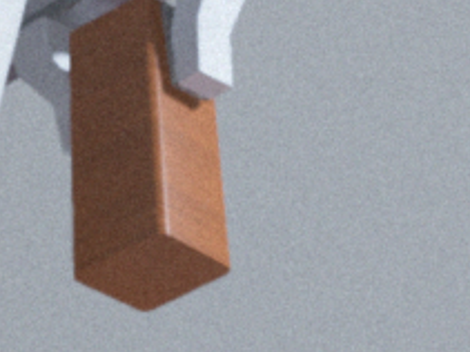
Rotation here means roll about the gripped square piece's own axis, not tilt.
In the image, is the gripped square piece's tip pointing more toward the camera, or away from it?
Toward
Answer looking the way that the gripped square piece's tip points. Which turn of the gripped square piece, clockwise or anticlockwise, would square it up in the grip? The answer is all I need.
Clockwise
